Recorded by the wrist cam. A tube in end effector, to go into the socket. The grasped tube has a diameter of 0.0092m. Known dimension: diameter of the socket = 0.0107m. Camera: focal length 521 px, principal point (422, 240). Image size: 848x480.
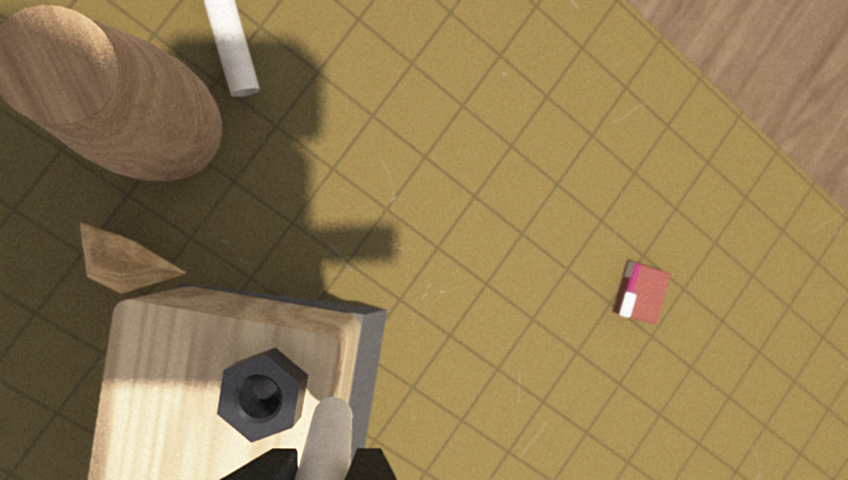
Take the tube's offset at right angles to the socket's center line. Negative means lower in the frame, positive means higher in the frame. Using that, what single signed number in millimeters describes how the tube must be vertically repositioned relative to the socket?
+1 mm
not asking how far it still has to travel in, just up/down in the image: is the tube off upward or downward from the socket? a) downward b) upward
a
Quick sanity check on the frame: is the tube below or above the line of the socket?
Below
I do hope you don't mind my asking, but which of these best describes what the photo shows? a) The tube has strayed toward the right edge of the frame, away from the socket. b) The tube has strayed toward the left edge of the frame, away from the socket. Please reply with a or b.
a
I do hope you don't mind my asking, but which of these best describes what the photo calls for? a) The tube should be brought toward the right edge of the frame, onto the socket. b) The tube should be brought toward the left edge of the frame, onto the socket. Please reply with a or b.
b
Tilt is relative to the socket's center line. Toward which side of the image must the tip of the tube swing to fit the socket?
Right
